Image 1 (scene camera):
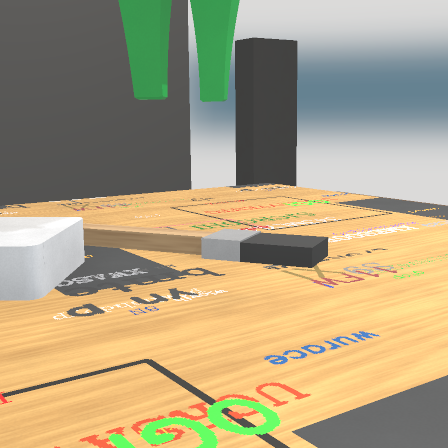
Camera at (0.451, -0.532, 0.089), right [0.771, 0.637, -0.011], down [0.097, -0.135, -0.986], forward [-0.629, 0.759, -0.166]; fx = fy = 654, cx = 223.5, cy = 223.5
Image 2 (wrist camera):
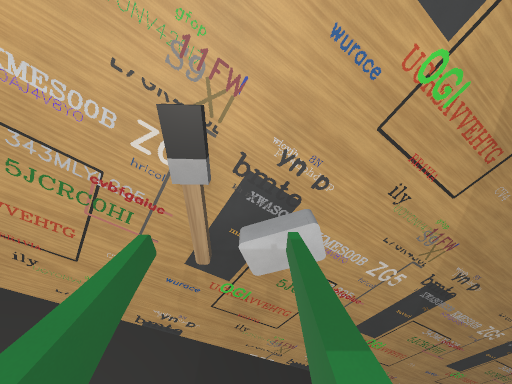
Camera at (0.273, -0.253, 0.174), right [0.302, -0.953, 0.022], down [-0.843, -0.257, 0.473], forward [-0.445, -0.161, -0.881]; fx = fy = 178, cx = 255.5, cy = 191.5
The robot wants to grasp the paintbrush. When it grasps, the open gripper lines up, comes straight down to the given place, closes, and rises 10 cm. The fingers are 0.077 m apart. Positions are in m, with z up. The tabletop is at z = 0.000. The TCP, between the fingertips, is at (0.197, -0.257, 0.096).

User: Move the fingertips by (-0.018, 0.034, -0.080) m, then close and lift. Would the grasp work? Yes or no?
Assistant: No

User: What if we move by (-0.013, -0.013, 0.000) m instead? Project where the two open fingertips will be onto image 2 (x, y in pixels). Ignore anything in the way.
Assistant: (173, 263) and (297, 260)

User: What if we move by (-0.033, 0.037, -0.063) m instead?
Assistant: (143, 211) and (225, 210)
